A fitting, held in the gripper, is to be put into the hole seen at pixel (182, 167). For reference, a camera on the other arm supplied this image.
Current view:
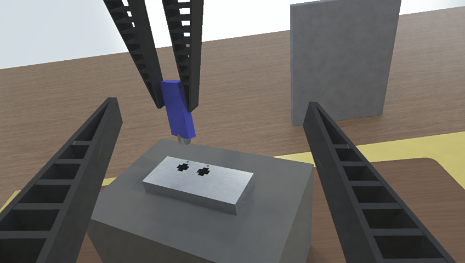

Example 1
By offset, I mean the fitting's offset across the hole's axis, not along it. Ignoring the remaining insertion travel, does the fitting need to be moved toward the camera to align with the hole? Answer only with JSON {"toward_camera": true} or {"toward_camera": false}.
{"toward_camera": true}
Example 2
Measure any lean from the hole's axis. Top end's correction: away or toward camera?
toward
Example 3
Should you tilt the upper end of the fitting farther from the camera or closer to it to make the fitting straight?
closer
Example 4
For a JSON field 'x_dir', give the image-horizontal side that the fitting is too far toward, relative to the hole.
right
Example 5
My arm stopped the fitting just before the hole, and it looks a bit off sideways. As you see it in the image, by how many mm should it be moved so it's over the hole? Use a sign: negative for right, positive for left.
+7 mm
